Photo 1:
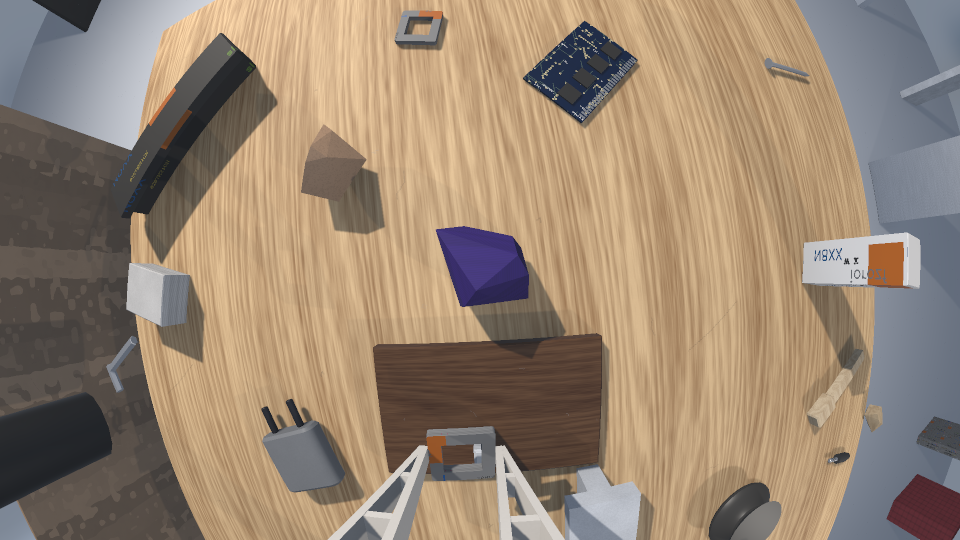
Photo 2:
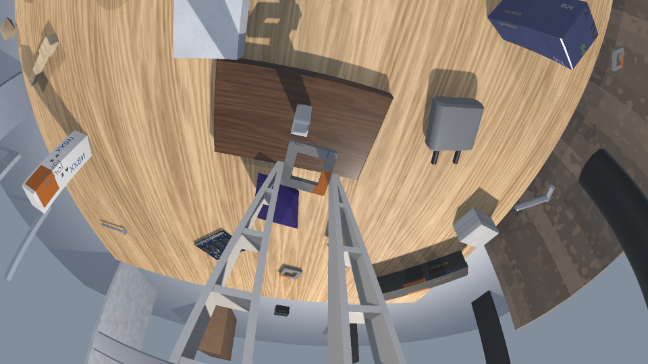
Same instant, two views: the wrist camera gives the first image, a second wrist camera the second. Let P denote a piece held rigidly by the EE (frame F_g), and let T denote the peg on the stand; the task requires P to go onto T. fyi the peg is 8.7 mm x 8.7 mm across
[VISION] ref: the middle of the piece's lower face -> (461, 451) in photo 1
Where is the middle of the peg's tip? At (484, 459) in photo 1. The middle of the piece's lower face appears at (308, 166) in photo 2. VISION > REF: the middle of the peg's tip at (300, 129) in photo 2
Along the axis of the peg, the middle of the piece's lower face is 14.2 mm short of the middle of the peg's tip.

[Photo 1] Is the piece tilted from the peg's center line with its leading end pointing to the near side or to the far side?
near side
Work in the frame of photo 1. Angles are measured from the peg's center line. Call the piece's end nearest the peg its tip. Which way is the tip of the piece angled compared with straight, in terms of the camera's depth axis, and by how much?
Toward the camera, 15°
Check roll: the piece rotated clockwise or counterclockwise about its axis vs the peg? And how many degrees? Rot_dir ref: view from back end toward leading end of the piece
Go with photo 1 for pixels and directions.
2° clockwise
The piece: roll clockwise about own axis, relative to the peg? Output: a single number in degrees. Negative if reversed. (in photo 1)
+2
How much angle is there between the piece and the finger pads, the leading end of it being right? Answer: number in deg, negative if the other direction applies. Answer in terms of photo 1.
-5
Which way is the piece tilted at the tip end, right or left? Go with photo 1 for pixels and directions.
Left
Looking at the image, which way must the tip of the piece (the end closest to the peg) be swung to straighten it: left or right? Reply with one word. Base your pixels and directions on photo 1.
right
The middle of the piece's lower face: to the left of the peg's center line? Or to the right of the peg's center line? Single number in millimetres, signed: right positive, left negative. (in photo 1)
-9.0
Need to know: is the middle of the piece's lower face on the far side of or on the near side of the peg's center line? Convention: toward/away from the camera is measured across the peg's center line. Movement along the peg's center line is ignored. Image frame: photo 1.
near side
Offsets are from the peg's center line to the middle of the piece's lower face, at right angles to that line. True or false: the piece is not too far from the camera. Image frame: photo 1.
True
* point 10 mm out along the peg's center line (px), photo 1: (484, 471)
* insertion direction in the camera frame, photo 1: [0.01, 0.01, 1.00]
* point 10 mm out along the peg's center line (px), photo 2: (298, 139)
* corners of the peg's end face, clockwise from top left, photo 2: (295, 122), (307, 125), (304, 135), (293, 133)
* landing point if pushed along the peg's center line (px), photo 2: (309, 150)
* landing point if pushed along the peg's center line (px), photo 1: (463, 435)
